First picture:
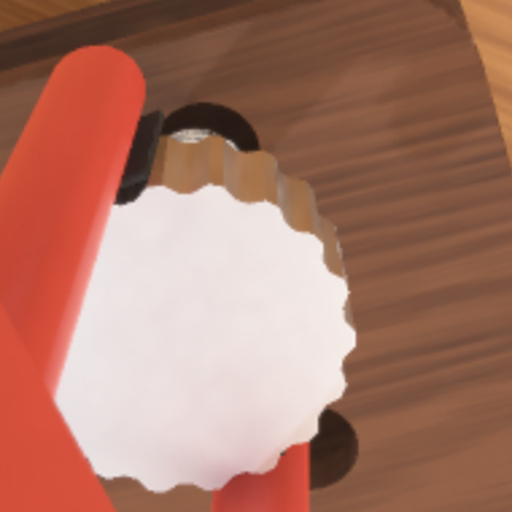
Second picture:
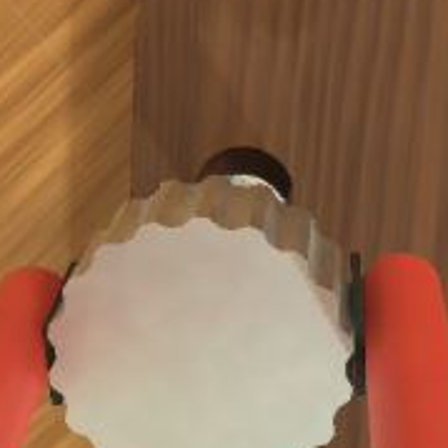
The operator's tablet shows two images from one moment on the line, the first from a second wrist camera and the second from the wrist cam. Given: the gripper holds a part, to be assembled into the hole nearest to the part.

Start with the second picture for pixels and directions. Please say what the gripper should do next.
Tilt the part's rear end 3° right and 4° to the far side, pivoting on its leading end. Move the part 1 mm to the near side. Then push it straight in.

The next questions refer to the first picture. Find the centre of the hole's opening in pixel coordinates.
[205, 152]

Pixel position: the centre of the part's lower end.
[195, 175]

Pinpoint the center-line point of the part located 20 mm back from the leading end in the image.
[191, 242]

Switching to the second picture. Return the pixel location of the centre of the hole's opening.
[243, 191]

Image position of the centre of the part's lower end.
[240, 216]

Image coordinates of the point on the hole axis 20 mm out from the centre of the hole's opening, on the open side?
[234, 254]

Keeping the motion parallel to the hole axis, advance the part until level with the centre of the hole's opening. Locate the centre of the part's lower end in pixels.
[243, 197]

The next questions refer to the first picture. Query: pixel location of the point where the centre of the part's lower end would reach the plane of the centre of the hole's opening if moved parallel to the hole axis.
[198, 154]

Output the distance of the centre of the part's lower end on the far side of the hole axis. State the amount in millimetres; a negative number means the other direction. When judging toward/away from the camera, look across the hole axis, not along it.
1

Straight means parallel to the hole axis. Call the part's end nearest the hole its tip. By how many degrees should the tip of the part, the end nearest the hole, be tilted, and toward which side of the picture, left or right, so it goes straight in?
3° to the right

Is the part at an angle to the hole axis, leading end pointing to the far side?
Yes

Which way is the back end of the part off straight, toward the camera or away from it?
Toward the camera, by 4°.
